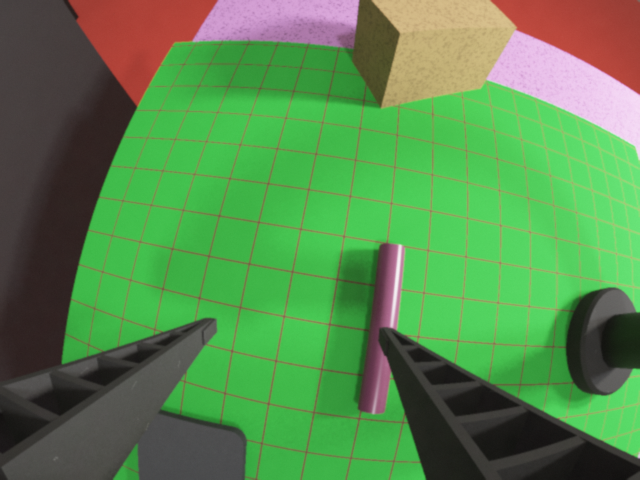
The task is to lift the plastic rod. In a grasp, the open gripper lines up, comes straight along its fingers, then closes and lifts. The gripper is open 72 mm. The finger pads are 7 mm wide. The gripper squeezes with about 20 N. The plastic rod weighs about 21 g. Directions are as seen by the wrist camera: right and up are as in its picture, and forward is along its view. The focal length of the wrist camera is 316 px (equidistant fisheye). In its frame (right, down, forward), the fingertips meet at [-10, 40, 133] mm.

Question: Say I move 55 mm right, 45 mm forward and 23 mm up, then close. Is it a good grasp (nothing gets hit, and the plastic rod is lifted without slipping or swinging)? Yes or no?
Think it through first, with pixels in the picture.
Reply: Open fingertips: [334, 267] and [453, 270]
Their height above the table: 23 mm
Way in: clear.
Between the pads: nothing. They close 5 mm short of it.
Answer: No

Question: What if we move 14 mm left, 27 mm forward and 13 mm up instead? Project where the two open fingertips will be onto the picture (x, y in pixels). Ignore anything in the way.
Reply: [207, 287] and [342, 295]

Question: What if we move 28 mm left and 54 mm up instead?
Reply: [161, 205] and [315, 209]

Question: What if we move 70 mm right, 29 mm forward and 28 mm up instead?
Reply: [365, 260] and [487, 264]

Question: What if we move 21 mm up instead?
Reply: [215, 279] and [380, 287]

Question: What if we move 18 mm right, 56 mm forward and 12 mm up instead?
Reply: [273, 282] and [390, 287]

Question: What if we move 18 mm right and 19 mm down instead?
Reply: [258, 367] and [415, 371]

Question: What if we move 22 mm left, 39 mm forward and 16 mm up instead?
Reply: [202, 278] and [327, 286]

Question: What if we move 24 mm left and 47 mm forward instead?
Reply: [204, 303] and [323, 311]
